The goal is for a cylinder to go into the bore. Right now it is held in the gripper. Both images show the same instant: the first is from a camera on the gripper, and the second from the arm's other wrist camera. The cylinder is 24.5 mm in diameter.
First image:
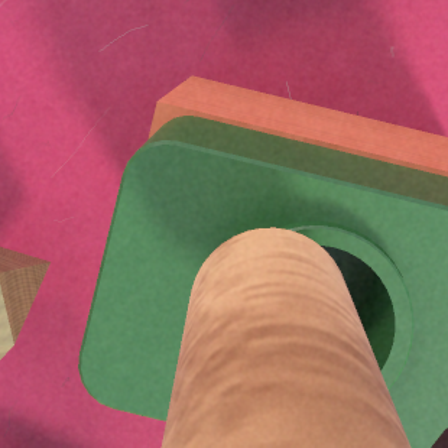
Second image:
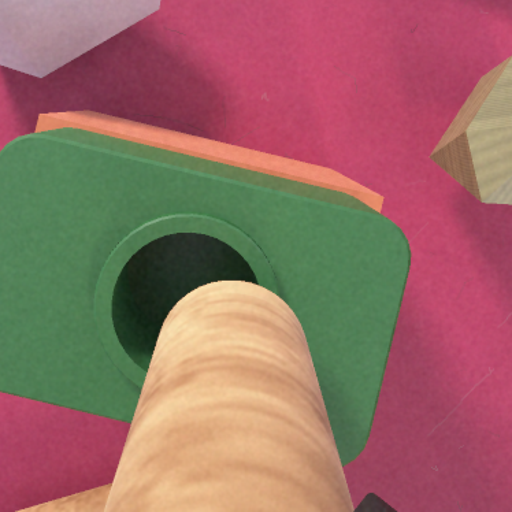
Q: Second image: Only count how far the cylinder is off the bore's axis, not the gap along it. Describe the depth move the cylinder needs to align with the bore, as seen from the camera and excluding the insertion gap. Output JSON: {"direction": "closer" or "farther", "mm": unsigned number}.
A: {"direction": "closer", "mm": 5.7}
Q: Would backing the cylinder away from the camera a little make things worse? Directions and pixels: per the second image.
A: Yes
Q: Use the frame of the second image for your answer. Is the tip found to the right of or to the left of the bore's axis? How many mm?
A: right, 7.4 mm
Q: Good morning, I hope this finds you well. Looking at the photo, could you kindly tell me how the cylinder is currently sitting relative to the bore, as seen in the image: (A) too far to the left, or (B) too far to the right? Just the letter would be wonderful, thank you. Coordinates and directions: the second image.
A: B
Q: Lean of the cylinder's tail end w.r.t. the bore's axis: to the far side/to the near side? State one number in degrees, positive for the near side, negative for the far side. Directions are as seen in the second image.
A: -0.8
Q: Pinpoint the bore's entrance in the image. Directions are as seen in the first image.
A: [315, 325]
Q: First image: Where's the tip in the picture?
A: [269, 307]
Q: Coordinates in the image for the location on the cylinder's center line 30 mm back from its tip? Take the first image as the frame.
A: [278, 407]
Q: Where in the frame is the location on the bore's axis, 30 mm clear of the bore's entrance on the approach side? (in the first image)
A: [328, 426]
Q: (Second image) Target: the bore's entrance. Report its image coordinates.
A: [187, 308]
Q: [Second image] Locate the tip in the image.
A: [232, 355]
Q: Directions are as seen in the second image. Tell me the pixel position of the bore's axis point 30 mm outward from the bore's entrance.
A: [181, 375]
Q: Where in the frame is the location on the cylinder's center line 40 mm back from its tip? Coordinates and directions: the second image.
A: [229, 497]
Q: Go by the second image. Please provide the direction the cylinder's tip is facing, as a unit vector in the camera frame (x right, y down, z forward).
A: [0.04, -0.01, 1.00]
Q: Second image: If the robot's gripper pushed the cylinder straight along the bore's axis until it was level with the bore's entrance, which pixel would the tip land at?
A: [230, 340]
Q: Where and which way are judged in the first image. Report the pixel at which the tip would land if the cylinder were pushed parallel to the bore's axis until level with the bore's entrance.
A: [269, 290]
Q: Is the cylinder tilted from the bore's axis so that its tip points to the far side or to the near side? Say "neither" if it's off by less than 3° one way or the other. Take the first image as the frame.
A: neither
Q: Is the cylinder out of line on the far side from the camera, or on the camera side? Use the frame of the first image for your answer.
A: On the camera side, 6.1 mm.
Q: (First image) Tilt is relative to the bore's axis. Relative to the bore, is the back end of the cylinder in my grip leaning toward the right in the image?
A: Yes
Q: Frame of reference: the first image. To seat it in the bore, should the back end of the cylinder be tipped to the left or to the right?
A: left
